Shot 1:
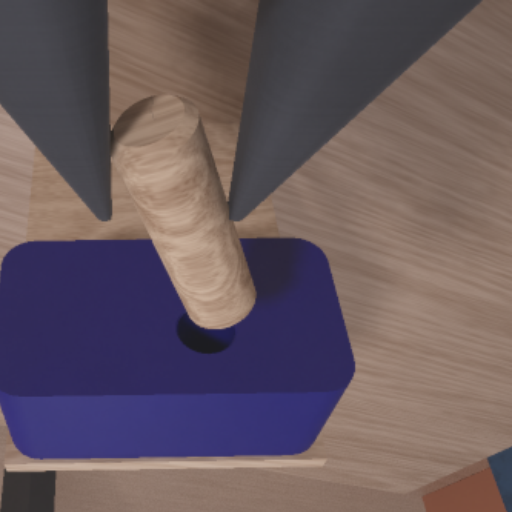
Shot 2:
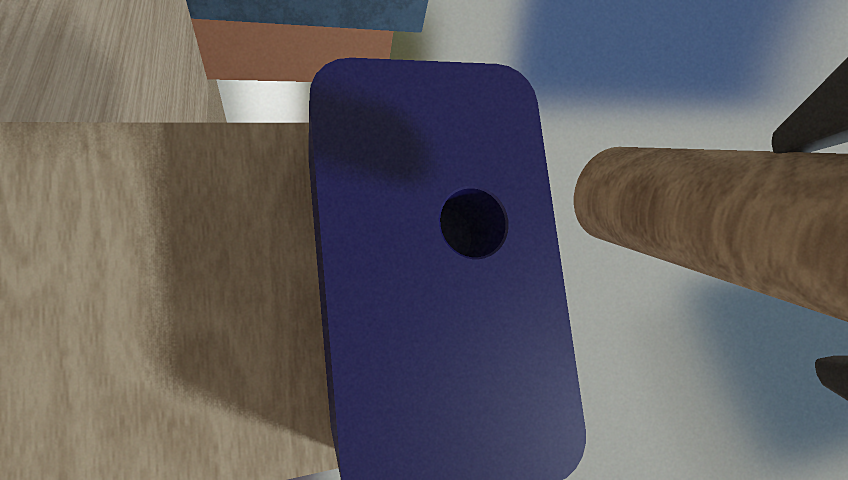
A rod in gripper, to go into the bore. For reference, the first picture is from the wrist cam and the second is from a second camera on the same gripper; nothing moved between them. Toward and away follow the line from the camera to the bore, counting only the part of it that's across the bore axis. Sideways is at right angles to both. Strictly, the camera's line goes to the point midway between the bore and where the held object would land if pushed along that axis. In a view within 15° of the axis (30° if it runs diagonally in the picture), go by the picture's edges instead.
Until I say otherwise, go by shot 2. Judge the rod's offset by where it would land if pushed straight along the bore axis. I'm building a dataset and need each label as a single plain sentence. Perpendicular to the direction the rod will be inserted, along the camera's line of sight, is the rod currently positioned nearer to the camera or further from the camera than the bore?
It is positioned further from the camera.

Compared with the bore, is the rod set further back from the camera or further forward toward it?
Further back

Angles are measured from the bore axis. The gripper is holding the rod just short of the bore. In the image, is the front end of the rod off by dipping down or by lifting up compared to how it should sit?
up
